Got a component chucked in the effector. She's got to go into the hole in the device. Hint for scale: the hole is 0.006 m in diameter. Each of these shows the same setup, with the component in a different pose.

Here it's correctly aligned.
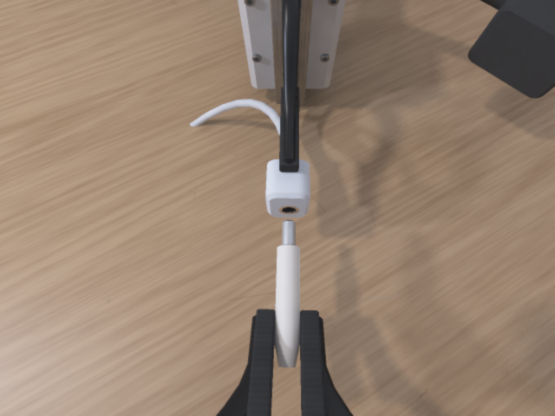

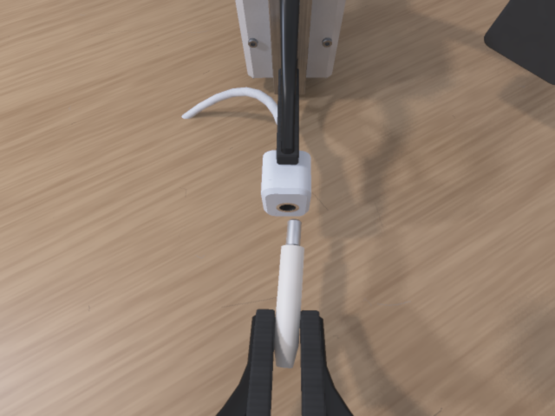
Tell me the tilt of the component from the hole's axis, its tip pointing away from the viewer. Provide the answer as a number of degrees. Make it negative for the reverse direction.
-3.1

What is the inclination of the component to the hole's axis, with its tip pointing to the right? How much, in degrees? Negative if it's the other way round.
3.5

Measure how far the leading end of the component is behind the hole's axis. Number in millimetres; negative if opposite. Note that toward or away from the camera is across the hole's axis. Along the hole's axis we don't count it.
11.6
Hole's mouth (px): (287,207)

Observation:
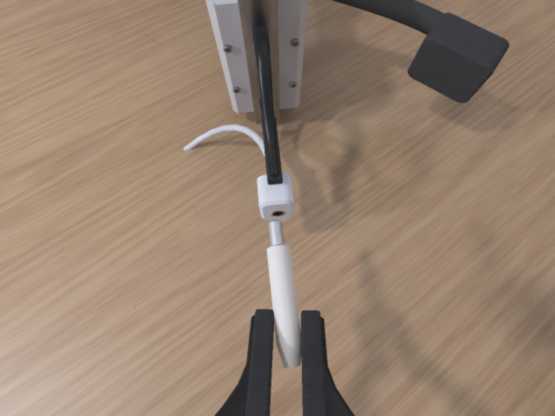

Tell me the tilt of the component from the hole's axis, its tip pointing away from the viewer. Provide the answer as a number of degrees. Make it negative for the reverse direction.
-1.5

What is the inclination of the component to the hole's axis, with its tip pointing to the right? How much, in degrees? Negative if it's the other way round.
-1.1

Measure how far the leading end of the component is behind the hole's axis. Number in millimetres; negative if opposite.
-32.1
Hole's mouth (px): (278,213)

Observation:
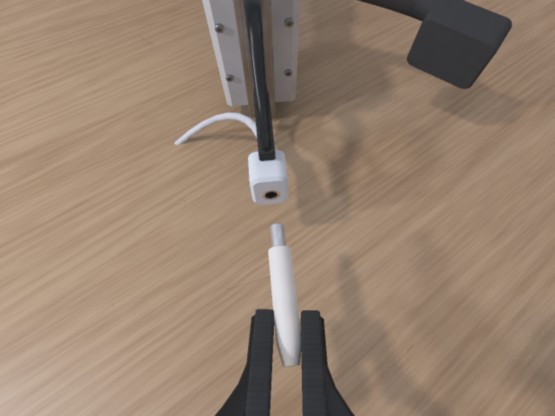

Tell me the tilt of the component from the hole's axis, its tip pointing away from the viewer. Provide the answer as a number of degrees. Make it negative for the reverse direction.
0.0

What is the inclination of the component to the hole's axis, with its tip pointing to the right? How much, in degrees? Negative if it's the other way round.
0.0

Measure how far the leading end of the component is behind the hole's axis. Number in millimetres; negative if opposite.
-9.0
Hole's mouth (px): (271,195)

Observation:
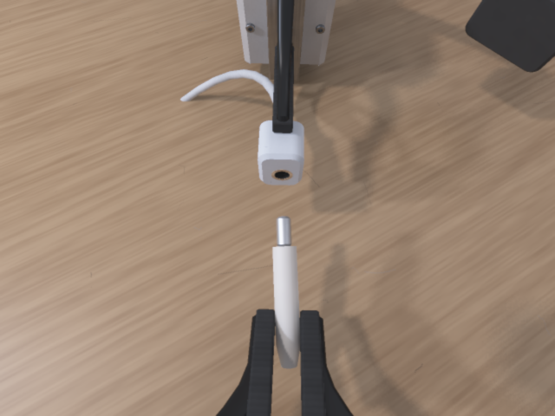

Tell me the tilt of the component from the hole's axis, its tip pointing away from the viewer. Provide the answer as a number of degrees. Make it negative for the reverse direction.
-15.1

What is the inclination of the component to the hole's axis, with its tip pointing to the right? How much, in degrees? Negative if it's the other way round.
-3.5

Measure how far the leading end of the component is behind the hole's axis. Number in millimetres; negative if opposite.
1.5
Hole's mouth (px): (282,175)

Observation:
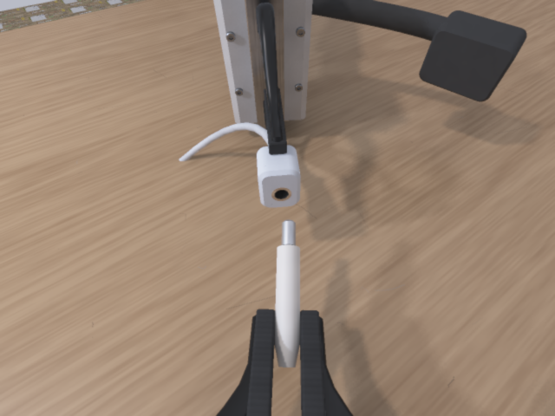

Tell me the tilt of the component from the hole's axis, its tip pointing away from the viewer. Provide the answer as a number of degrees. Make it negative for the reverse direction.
-15.1

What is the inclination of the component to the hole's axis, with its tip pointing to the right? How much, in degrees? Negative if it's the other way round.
7.1

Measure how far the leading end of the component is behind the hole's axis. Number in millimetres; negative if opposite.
3.1
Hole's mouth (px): (281,194)

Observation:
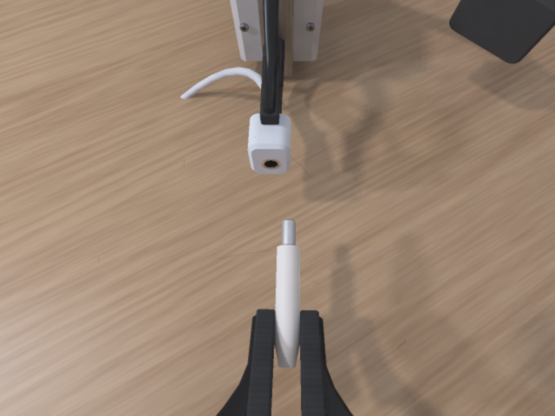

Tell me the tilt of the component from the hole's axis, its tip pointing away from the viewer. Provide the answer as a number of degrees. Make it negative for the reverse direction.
-2.1

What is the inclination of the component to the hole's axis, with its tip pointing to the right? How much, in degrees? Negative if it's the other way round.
-0.1

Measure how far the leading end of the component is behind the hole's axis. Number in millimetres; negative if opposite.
2.2
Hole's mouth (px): (271,164)

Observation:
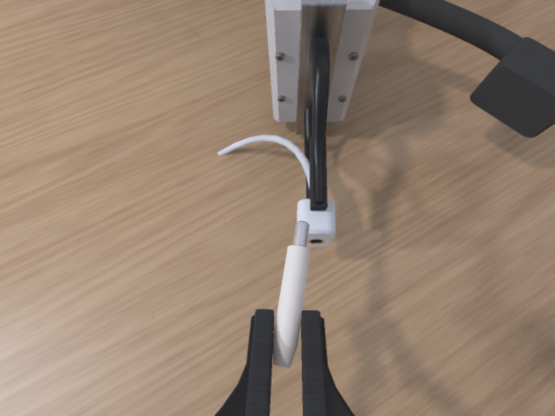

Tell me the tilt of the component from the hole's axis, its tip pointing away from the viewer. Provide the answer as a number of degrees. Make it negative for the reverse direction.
0.8

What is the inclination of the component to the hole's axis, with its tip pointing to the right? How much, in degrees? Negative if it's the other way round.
8.0

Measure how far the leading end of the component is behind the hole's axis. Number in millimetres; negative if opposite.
-25.8
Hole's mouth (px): (316,241)
